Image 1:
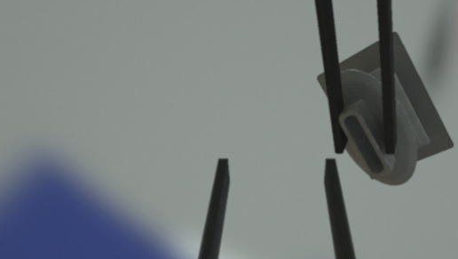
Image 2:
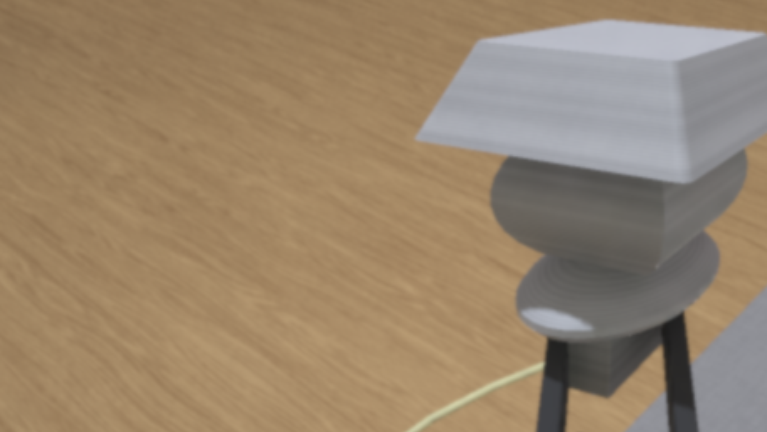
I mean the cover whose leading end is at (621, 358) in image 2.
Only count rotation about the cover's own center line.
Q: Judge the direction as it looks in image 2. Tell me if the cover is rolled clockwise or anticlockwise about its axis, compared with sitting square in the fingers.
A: Clockwise

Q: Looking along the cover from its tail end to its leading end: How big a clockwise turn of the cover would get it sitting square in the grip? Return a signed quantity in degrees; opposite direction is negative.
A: -25
